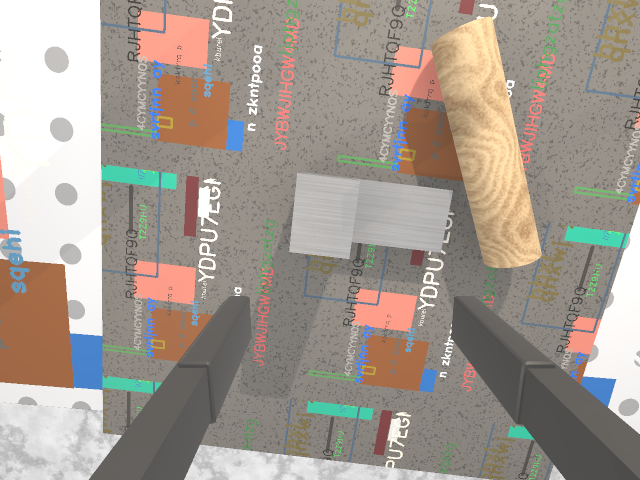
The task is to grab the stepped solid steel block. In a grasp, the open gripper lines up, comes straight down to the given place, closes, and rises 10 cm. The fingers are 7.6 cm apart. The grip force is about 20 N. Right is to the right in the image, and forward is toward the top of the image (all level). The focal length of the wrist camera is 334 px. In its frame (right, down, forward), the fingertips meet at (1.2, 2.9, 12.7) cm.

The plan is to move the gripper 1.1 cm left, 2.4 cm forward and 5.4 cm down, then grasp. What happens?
The fingers miss it, and close on air.

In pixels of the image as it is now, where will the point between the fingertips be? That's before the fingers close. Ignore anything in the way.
(323, 230)

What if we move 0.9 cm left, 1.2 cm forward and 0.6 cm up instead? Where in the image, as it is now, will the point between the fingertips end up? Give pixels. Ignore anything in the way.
(328, 292)

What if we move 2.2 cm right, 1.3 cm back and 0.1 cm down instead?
(408, 348)

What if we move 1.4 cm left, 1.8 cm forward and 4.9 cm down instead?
(317, 243)

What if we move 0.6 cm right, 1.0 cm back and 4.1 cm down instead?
(356, 301)

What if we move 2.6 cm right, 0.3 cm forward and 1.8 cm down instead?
(408, 292)

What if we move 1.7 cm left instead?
(306, 317)

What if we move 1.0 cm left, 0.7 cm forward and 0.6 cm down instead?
(324, 294)
